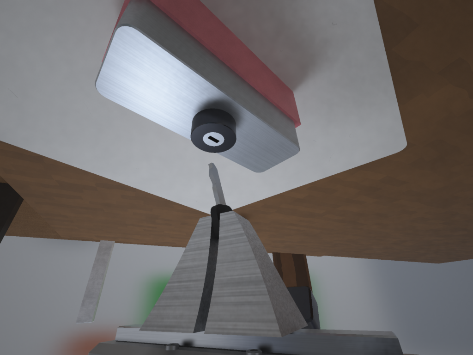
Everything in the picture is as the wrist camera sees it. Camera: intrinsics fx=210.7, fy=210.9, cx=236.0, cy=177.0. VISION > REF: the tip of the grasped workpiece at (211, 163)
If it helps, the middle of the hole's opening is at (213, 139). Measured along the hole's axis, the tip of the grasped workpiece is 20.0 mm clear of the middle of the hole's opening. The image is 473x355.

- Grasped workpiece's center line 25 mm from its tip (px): (221, 206)
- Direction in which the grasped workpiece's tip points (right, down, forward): [-0.25, -0.91, 0.34]
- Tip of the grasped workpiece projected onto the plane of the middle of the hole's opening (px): (212, 136)
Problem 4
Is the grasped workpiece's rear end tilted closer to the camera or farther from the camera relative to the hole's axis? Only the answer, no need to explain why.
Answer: Farther
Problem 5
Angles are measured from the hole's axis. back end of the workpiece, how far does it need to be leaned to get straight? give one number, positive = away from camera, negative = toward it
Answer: -8°
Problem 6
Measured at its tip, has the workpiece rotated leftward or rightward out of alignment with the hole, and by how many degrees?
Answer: Leftward, 15°
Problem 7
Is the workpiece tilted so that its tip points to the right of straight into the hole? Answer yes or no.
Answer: no
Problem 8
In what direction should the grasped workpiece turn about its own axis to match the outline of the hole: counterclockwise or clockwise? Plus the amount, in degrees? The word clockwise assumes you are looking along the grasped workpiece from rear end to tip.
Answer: Can't tell exactly from this view: somewhere between 5° clockwise and 26° counterclockwise. I'd look again from closer, or from another side.
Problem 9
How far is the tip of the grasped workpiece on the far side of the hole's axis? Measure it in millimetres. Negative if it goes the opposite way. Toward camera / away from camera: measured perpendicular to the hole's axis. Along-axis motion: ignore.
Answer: -2.7
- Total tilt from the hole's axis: 17°
